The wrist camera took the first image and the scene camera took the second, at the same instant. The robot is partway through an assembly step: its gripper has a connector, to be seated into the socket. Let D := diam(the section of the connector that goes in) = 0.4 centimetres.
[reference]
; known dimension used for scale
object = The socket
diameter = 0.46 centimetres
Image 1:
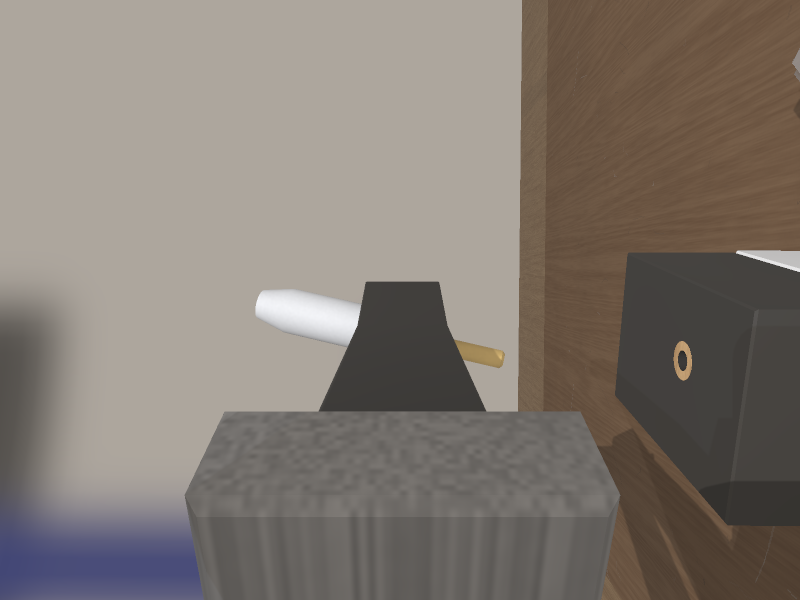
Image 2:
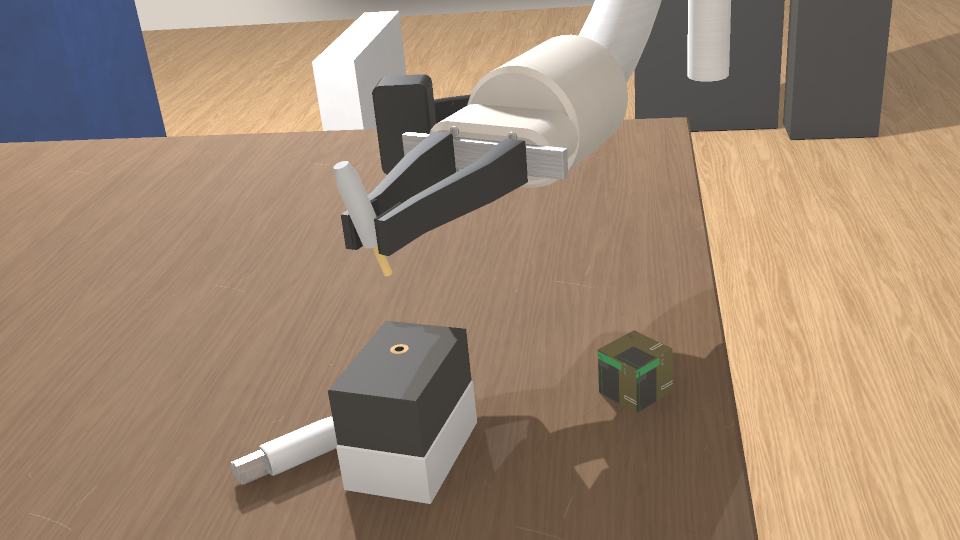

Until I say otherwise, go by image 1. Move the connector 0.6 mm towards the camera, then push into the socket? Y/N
No. Tilt the connector's rear end 12.9 deg down in the image and 5.5 deg towards the camera, pivoting on its leading end. Then make that move, and guide it straight in.
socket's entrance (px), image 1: [682, 360]
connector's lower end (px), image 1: [503, 360]
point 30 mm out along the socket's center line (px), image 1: [545, 360]
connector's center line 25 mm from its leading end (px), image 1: [394, 334]
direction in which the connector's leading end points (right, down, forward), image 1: [0.97, 0.22, -0.12]
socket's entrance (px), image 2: [399, 349]
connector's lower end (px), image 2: [388, 274]
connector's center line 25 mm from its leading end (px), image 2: [368, 228]
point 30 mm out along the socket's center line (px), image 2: [391, 292]
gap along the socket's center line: 39.2 mm
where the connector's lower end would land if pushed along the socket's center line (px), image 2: [399, 349]
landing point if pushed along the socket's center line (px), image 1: [681, 360]
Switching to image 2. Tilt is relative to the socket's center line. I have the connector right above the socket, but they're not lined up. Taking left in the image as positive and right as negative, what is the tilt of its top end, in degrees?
13.5°
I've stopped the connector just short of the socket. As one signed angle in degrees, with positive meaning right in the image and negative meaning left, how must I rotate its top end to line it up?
13.5°
